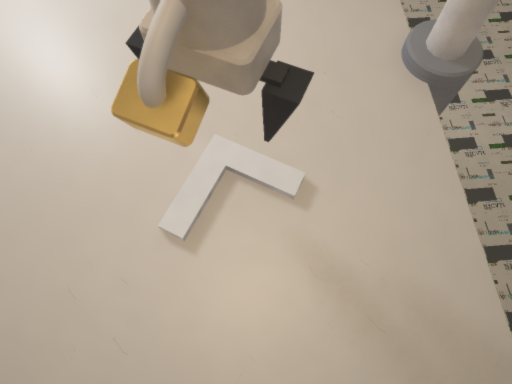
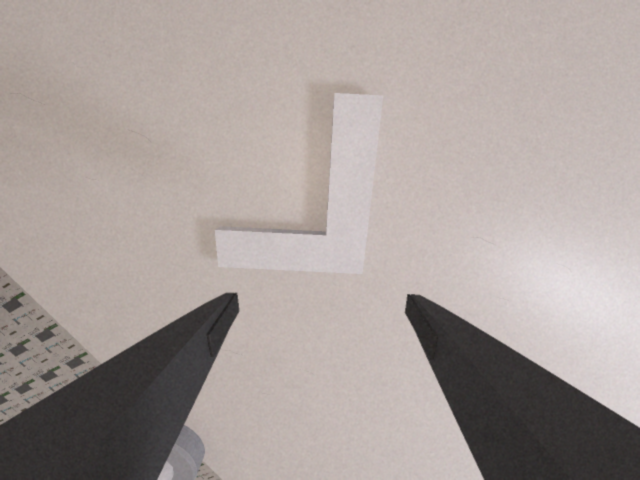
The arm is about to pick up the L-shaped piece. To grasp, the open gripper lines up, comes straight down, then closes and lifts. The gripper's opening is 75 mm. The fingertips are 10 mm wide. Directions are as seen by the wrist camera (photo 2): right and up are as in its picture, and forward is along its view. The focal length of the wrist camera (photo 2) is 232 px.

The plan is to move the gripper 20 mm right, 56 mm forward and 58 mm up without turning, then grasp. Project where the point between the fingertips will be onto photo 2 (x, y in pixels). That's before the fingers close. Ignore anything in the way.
[350, 197]

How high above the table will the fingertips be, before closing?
6 mm

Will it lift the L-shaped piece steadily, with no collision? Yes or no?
Yes

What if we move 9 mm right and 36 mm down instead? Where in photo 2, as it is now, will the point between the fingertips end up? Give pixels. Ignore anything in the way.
[341, 383]

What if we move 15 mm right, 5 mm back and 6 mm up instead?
[356, 290]
